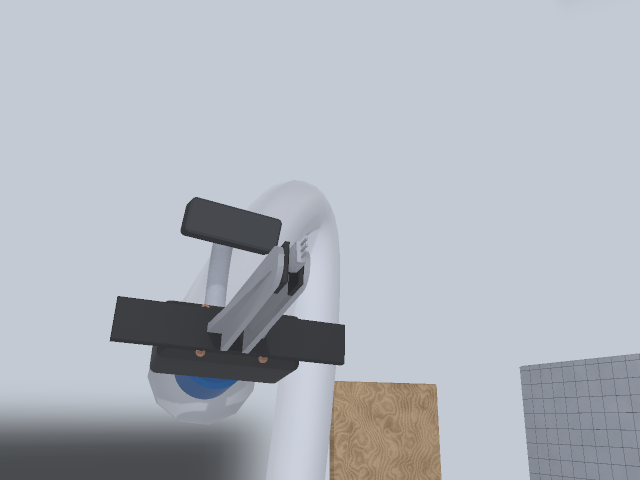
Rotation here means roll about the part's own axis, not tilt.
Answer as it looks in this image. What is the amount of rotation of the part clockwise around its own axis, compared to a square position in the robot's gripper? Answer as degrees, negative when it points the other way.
-5

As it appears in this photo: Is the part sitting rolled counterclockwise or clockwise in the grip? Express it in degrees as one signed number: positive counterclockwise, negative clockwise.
5

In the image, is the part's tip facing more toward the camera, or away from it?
toward
